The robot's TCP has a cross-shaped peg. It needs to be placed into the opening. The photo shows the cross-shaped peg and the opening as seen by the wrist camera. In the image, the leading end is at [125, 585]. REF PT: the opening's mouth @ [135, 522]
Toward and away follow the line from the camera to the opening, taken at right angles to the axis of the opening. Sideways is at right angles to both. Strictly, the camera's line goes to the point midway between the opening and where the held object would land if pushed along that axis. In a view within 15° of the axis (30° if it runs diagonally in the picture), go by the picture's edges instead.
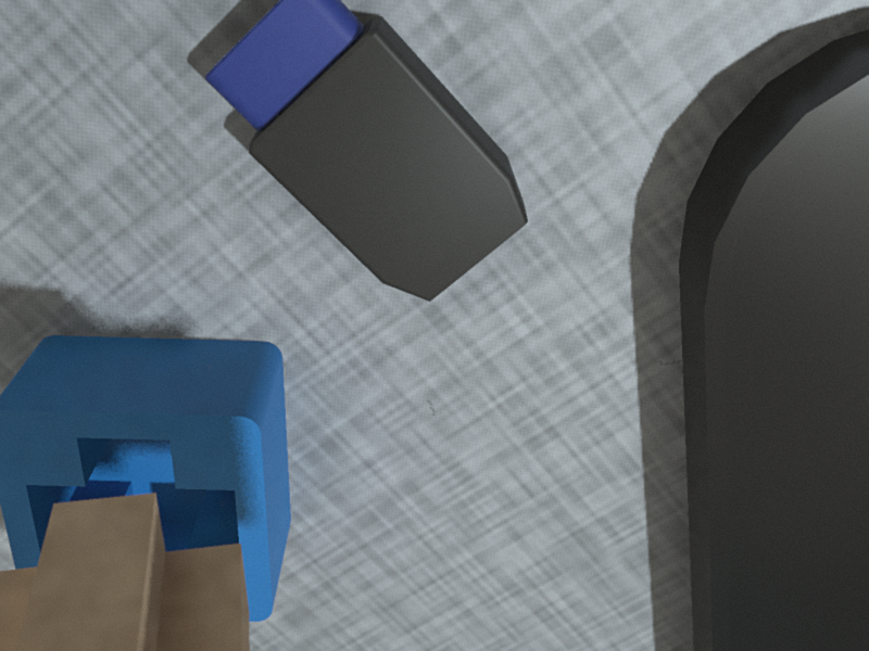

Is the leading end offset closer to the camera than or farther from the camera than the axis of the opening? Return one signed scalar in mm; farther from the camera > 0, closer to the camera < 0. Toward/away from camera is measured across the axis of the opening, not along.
-13

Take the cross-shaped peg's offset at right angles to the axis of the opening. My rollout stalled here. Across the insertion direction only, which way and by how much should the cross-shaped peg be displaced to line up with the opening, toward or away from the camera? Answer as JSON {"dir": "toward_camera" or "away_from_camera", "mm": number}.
{"dir": "away_from_camera", "mm": 13}

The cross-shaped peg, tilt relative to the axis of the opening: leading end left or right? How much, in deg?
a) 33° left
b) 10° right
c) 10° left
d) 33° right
c

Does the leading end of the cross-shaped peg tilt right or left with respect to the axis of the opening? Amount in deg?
10° left

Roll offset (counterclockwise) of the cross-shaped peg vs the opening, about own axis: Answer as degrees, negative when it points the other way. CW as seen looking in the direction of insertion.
1

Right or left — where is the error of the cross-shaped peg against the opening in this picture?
Right
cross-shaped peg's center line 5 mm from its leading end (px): [119, 620]
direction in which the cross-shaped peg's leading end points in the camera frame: [-0.18, -0.47, 0.87]
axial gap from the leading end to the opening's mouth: 23 mm
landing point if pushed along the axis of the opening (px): [177, 455]
